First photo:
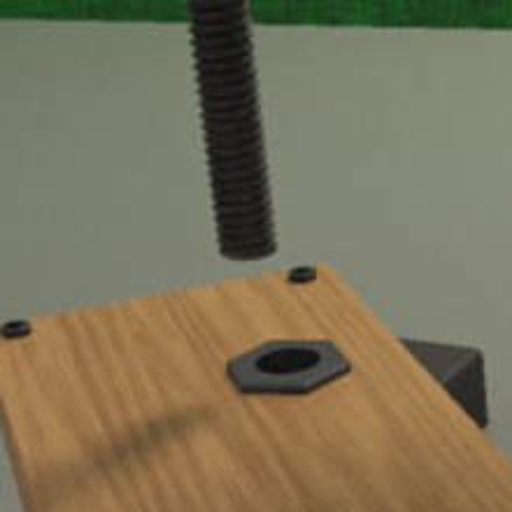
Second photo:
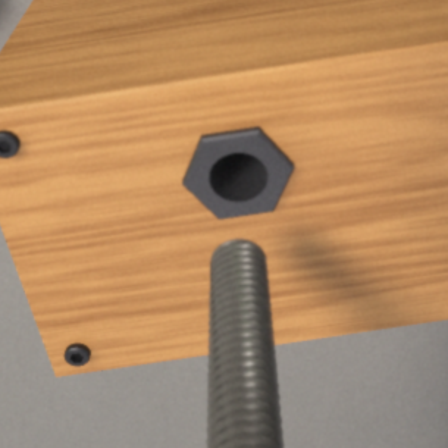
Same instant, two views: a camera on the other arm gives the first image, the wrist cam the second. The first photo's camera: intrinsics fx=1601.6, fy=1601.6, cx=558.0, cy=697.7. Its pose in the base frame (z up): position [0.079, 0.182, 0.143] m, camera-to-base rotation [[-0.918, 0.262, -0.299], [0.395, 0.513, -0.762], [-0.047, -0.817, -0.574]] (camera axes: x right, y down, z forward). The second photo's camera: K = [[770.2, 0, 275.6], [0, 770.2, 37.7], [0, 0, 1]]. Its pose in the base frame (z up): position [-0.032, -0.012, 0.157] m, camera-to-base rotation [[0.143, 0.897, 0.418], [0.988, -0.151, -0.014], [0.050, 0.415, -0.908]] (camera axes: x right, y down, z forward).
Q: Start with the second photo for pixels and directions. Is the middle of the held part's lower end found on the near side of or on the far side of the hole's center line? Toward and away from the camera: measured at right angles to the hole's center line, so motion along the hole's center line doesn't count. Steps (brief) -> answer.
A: The second photo: leading end at (238,260), hole at (238,177)
The first photo: leading end at (248,251), hole at (287,360)
Let g be the gap along the axis, d the offset away from the second photo's camera, and s the offset to the right in the second photo
s ≈ -0.1 mm
In the second photo it looks 11.2 mm out along the axis: 0.57 g + 0.82 d = 11.2
In the first photo it looks 14.4 mm out along the axis: 0.92 g - 0.02 d - 0.38 s = 14.4
Solving: g = 15.7 mm, d = 2.8 mm
Answer: Far side
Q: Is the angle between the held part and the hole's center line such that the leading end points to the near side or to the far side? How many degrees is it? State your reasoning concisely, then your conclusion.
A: If it were straight, the held part would be seen about 41° from end-on
It's seen about 39° from end-on
Its back end leans 41 - 39 = 2° to the near side, so its leading end points to the far side
Answer: 2° to the far side
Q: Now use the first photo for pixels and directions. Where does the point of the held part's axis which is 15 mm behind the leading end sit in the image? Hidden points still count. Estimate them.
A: (233,134)
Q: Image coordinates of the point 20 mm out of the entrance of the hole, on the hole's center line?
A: (265,215)
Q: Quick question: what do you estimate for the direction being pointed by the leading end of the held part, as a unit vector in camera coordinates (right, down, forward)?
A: [0.01, 0.81, 0.58]
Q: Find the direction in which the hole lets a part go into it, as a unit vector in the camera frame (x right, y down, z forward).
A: [0.05, 0.82, 0.57]
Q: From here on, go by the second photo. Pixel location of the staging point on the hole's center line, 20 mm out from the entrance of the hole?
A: (239,266)
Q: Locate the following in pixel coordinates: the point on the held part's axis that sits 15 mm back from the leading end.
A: (241,341)
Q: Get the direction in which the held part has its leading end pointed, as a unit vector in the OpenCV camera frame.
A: [-0.07, -0.38, 0.92]
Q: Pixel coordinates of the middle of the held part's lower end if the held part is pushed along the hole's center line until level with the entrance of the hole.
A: (237,192)
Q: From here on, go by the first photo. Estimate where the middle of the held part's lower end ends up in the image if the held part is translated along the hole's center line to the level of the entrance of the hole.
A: (266,363)
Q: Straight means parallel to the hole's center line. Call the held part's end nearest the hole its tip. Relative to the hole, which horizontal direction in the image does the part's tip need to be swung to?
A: Right
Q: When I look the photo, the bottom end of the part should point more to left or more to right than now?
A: right
